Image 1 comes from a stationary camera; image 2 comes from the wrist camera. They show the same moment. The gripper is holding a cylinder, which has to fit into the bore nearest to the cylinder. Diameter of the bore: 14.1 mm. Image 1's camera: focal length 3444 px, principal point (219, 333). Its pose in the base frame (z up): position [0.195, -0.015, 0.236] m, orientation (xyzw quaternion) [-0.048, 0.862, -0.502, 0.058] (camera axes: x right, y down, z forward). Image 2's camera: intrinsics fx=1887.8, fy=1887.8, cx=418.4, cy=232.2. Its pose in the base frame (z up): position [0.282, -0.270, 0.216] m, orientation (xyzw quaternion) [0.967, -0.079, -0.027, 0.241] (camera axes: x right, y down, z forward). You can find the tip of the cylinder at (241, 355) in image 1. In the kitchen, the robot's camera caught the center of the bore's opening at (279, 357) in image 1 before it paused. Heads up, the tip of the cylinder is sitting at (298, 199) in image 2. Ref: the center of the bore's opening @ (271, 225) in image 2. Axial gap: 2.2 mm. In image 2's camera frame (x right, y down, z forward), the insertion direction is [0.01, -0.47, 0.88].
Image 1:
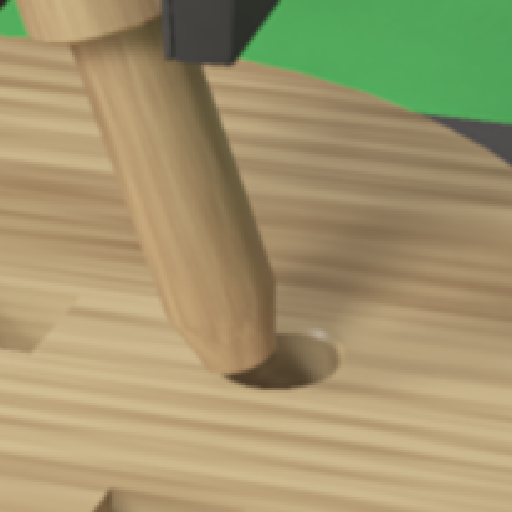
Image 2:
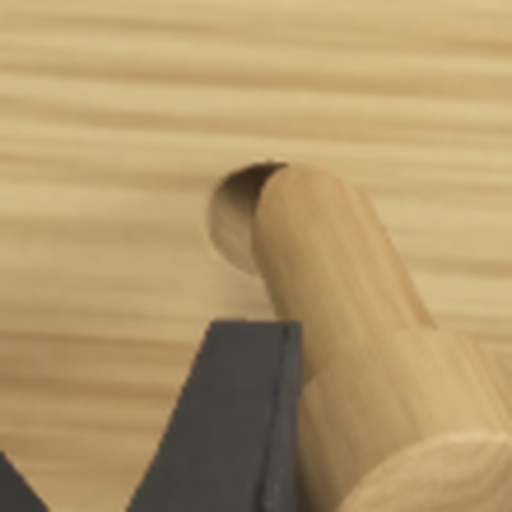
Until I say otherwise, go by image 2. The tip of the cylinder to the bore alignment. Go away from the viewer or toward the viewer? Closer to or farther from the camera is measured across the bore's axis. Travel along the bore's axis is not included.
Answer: away
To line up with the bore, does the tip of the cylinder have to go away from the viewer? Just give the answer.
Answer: yes
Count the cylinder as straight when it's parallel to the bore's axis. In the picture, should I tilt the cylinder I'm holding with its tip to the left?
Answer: No
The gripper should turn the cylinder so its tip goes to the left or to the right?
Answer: So the tip goes to the right.
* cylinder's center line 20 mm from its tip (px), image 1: (187, 203)
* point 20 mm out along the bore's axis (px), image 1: (271, 205)
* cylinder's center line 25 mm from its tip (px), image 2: (351, 316)
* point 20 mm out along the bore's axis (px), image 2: (254, 320)
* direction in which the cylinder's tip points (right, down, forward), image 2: [-0.25, -0.46, 0.85]
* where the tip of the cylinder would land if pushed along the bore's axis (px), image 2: (300, 190)
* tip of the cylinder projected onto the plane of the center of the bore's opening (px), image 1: (242, 372)
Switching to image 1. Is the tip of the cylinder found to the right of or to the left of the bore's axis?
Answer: left
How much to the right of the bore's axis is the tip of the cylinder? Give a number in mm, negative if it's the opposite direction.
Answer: -4.5
